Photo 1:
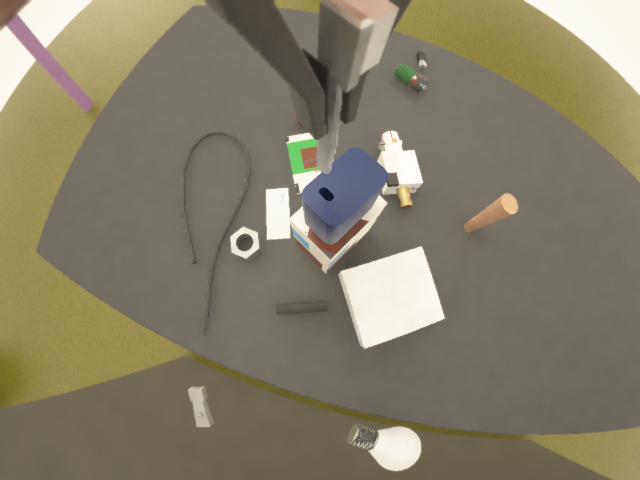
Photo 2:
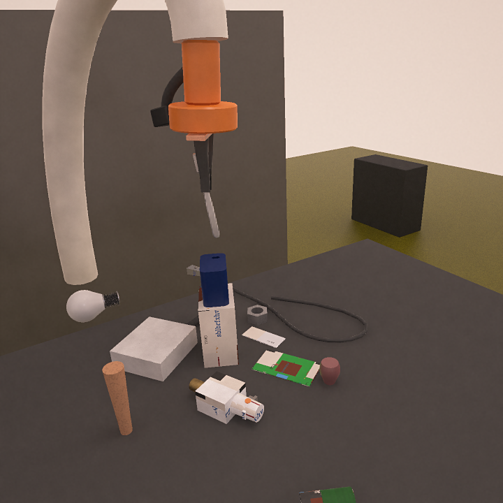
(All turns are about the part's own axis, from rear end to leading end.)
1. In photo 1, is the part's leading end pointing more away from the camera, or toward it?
Away
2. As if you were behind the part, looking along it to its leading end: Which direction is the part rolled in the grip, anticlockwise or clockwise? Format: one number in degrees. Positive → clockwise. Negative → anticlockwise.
-9
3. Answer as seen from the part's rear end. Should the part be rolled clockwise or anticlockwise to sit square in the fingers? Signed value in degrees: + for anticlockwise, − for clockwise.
-9
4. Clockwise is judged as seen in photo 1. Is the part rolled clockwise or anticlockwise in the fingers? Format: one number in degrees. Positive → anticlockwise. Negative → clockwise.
9
